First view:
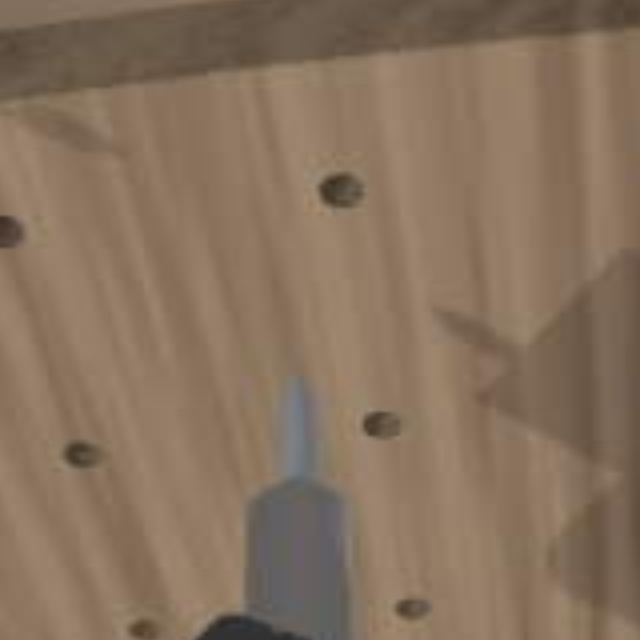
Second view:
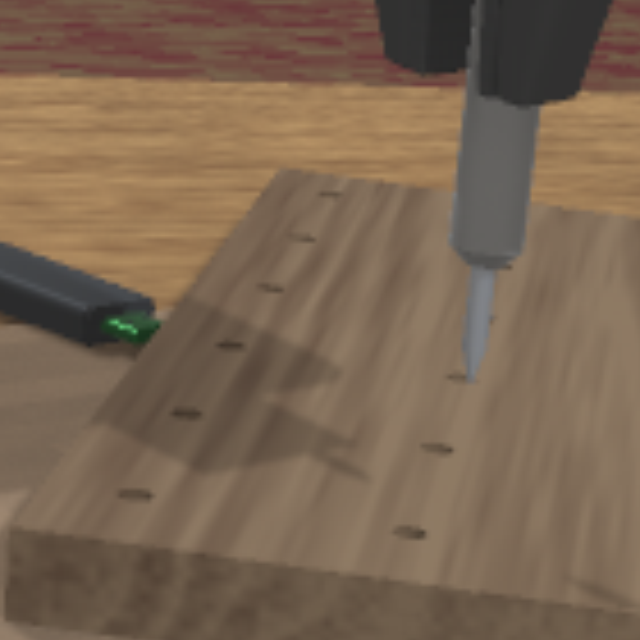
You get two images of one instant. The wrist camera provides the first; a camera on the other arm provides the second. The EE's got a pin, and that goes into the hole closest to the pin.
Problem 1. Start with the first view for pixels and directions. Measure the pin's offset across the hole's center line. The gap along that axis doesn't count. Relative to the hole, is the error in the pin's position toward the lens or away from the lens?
Away from the lens
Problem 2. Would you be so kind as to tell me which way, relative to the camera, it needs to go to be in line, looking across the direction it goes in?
Toward the camera
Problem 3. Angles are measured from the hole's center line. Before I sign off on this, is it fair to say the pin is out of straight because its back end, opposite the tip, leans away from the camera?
Yes
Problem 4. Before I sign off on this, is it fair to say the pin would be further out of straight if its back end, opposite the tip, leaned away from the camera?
Yes
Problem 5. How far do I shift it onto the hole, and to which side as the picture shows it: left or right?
4.0 mm to the right
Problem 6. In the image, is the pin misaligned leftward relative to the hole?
Yes
